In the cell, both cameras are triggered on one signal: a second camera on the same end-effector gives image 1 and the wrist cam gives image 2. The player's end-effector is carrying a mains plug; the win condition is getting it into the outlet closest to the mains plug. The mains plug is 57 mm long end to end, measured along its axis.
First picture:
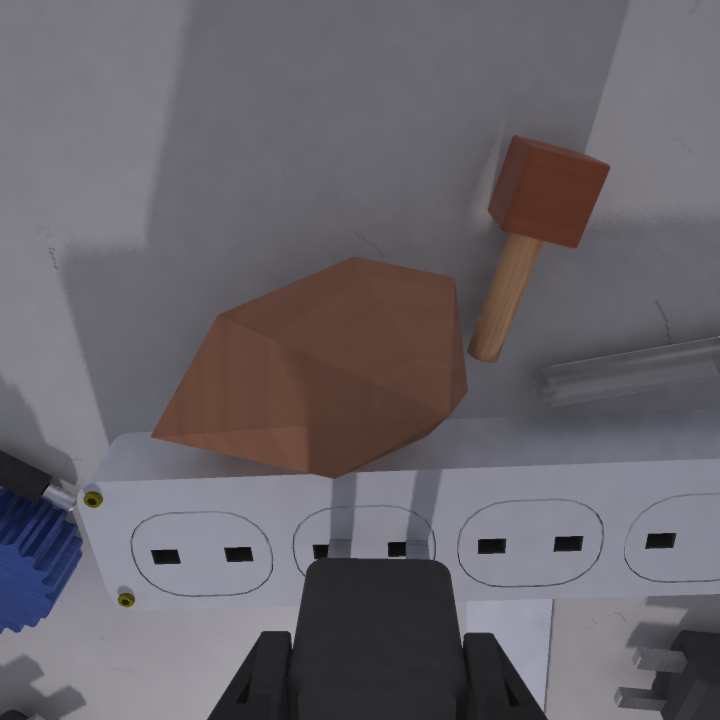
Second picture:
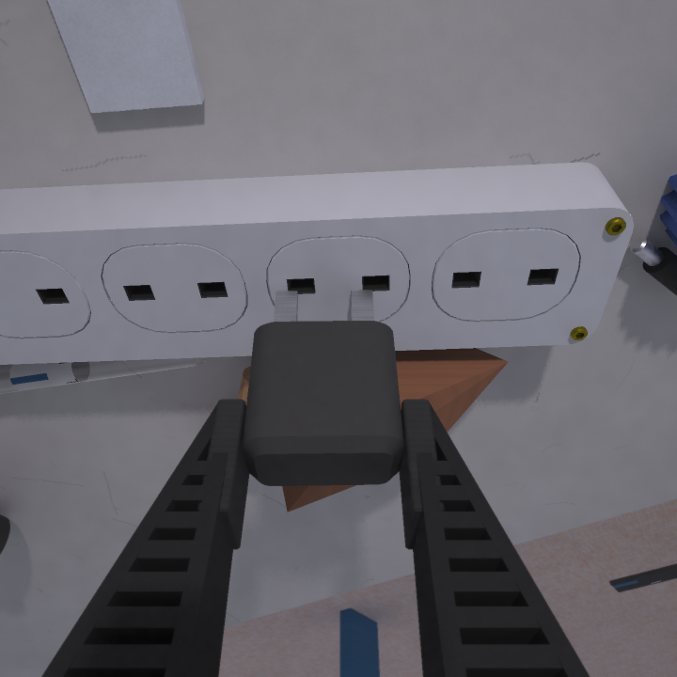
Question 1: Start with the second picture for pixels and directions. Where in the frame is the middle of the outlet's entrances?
(338, 285)
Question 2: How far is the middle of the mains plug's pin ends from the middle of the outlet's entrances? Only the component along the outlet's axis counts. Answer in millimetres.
0.5 mm
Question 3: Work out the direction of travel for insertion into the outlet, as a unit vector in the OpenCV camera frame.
[0.00, -0.70, 0.71]
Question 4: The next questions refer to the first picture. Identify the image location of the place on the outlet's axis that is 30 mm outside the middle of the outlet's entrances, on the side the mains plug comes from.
(362, 637)
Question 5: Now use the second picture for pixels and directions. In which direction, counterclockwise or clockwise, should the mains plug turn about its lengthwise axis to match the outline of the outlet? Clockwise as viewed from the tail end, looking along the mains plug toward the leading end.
Counterclockwise
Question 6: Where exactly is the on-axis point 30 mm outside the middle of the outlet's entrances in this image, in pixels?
(338, 358)
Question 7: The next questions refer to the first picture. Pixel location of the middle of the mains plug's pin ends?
(378, 544)
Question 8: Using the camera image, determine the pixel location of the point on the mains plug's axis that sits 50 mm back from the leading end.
(377, 691)
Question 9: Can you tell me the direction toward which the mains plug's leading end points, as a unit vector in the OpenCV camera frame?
[0.03, -0.35, 0.94]
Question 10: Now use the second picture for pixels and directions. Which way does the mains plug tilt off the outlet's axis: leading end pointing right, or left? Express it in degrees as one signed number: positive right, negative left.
-1
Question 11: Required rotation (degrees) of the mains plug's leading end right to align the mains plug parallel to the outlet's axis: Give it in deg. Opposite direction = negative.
1
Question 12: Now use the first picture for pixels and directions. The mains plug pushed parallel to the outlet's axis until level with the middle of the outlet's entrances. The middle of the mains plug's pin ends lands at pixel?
(378, 542)
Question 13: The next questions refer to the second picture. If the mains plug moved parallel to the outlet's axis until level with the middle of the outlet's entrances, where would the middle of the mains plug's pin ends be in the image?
(324, 293)
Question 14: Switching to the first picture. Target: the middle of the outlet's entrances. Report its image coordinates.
(364, 550)
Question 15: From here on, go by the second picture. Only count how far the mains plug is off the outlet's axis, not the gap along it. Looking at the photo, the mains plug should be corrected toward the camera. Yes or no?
Yes
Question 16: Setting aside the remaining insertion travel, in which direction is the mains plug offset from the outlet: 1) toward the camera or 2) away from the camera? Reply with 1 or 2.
2
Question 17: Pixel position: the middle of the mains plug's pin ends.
(324, 294)
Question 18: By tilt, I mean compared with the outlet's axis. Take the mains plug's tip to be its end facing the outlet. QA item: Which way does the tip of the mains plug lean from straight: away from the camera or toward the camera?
The tip leans 7° toward the camera.
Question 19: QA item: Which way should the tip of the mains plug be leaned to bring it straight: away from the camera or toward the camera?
The tip should be leaned 7° away from the camera.
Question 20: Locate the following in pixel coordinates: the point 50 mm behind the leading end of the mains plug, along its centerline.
(324, 444)
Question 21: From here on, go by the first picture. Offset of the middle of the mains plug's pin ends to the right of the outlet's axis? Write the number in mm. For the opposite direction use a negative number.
4.2
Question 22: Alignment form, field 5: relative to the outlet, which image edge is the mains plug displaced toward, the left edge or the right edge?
Right edge
